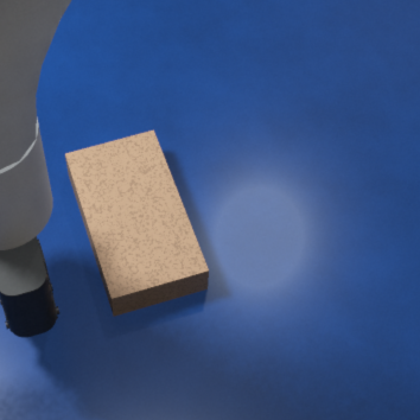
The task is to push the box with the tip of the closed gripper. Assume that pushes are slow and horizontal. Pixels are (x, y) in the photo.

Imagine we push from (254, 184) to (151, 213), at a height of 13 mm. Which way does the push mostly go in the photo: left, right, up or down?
left

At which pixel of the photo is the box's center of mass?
(134, 219)

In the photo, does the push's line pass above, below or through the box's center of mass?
Through it

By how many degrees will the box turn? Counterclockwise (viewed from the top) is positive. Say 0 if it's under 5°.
0
